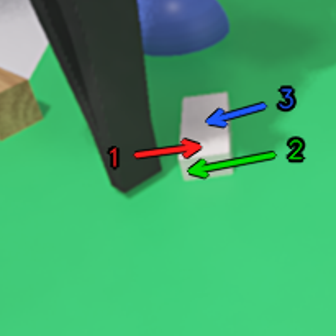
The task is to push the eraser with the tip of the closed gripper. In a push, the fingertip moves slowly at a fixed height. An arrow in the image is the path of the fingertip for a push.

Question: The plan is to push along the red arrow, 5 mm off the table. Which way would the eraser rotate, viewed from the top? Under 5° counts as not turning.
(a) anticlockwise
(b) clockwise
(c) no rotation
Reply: a
